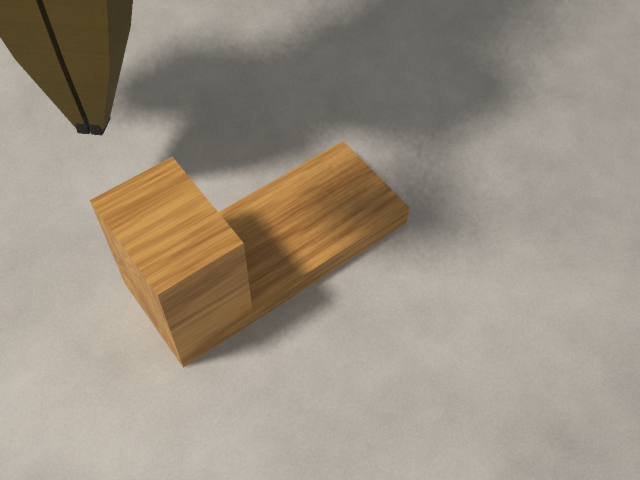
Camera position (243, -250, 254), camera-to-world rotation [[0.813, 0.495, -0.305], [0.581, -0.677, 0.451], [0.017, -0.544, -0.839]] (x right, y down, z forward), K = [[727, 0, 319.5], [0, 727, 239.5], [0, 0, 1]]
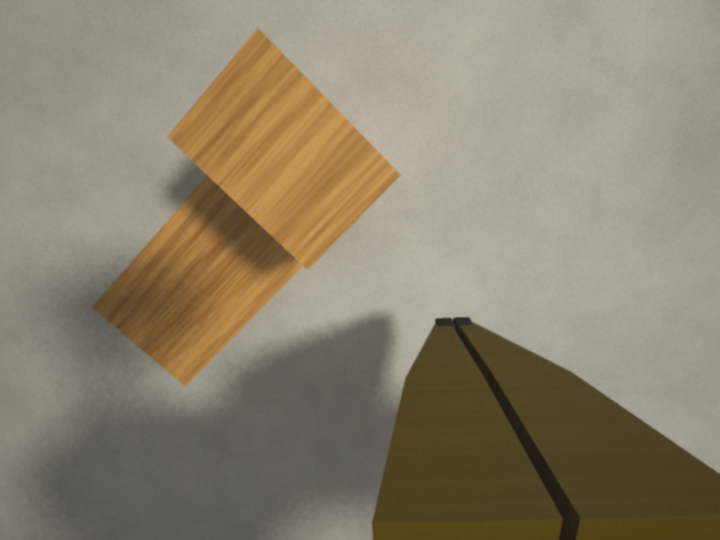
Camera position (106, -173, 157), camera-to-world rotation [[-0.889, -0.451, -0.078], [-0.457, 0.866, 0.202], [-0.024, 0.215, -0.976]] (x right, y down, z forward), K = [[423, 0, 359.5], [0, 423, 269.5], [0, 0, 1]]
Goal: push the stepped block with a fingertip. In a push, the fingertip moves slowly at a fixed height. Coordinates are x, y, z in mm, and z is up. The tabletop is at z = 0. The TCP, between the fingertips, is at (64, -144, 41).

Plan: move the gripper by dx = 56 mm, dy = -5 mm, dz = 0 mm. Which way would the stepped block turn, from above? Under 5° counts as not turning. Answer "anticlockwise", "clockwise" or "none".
none

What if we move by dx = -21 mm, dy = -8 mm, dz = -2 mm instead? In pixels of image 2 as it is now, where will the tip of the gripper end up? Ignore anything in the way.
(524, 340)

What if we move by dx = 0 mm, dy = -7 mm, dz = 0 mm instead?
(464, 312)

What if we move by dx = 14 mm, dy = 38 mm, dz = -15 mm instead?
(351, 392)

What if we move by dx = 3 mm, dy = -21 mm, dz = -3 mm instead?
(476, 263)

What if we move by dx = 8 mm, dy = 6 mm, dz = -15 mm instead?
(411, 321)

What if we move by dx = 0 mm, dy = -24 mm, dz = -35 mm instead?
(467, 241)

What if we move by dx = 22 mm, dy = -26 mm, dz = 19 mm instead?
(441, 228)
